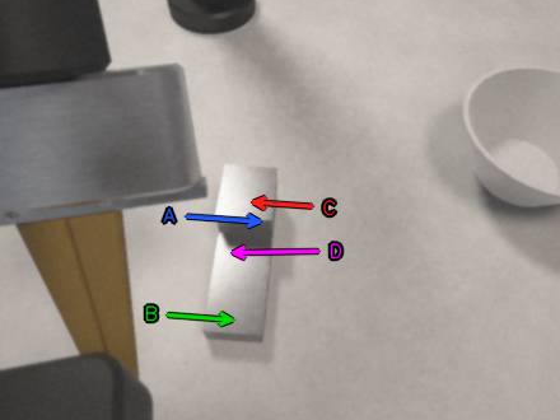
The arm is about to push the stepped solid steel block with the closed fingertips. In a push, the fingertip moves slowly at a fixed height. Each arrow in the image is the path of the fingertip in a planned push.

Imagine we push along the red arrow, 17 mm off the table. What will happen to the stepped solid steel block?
It slides, and turns counterclockwise by about 20° (seen from above).

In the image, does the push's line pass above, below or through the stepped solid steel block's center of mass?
Above it

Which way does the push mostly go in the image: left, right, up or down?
left

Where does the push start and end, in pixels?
From [311, 206] to [254, 202]
